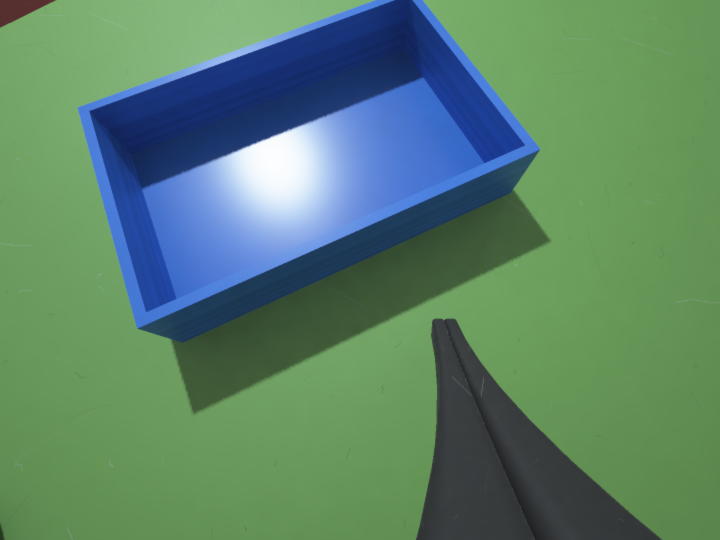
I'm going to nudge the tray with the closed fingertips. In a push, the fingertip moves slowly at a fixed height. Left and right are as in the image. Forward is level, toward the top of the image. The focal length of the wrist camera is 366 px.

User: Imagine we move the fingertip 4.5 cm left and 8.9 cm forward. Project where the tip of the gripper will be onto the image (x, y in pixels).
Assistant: (329, 133)

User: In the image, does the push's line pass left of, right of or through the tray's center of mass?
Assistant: Right of it

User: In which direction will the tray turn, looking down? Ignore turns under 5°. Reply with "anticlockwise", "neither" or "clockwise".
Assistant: anticlockwise
